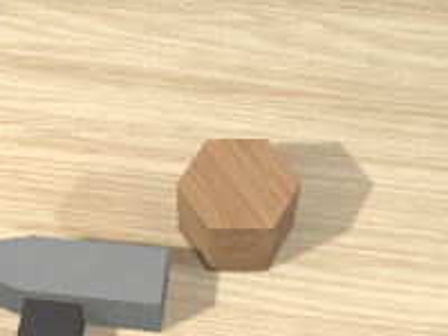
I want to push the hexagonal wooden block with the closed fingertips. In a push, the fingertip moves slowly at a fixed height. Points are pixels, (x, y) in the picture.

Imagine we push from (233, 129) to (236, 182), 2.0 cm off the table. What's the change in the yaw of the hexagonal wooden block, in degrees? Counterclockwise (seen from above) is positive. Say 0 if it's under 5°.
0
